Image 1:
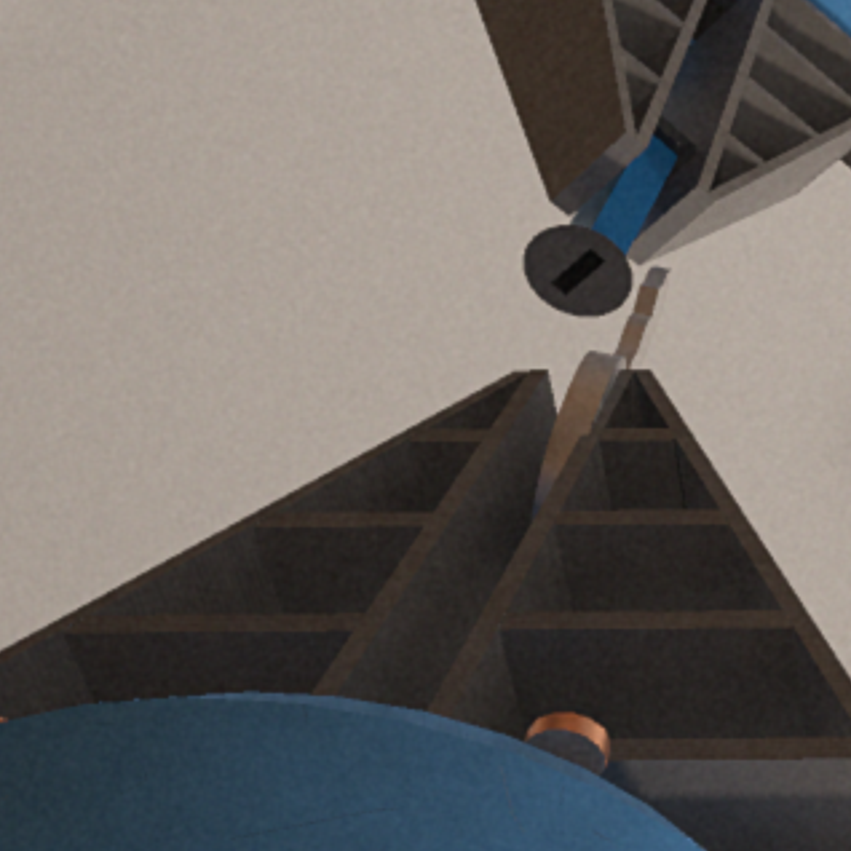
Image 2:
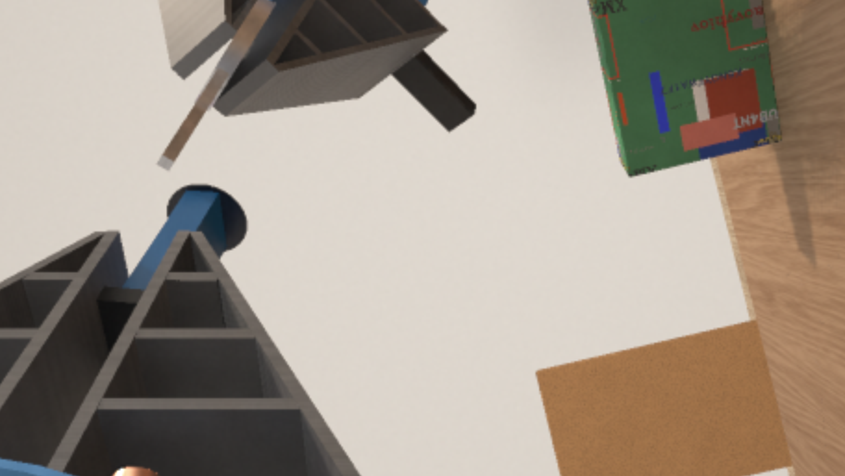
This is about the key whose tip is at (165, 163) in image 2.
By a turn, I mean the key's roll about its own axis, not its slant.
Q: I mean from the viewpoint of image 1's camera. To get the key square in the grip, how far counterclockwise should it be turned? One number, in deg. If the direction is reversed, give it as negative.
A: 15

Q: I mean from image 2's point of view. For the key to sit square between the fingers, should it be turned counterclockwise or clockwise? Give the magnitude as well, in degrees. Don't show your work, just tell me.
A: 15° clockwise

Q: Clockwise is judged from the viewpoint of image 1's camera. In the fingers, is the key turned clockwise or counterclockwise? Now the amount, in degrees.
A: 15° clockwise

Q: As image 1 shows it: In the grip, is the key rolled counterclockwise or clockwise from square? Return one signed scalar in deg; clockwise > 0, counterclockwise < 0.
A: 15
